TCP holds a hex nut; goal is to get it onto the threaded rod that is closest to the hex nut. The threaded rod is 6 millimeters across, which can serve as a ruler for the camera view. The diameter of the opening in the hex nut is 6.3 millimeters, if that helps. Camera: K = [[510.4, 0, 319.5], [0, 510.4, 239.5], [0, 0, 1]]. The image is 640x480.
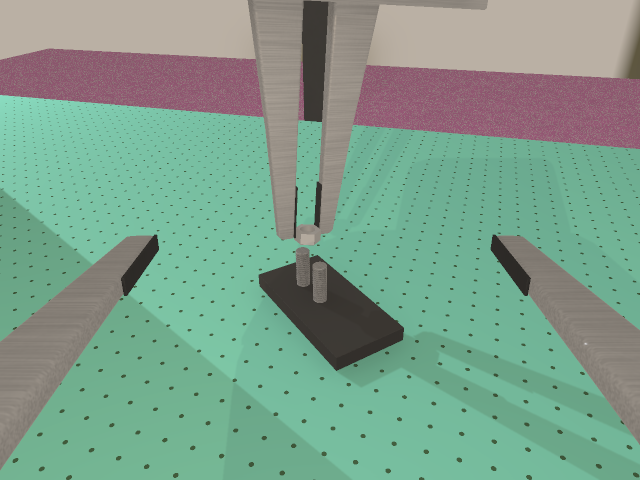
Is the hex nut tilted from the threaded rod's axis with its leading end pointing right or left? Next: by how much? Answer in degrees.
4 degrees left
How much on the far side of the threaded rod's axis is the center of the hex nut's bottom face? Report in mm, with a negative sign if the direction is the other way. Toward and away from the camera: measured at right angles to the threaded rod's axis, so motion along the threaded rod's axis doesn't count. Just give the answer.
0
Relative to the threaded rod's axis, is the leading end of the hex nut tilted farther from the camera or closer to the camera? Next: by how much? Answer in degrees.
4 degrees closer
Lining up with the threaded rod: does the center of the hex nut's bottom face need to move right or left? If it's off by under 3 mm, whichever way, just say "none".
none
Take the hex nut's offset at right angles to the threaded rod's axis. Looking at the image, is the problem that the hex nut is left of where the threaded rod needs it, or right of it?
It's right of it.
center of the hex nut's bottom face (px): (307, 240)
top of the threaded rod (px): (302, 250)
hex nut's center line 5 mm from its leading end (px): (307, 229)
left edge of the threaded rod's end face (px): (295, 250)
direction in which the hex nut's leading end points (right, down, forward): [-0.06, 0.90, 0.44]
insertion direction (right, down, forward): [0.01, 0.87, 0.50]
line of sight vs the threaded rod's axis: 59 degrees
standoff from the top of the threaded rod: 5 mm
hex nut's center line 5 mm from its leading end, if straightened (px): (306, 229)
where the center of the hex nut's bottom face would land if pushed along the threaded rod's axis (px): (307, 250)
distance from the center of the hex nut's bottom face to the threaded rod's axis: 2 mm
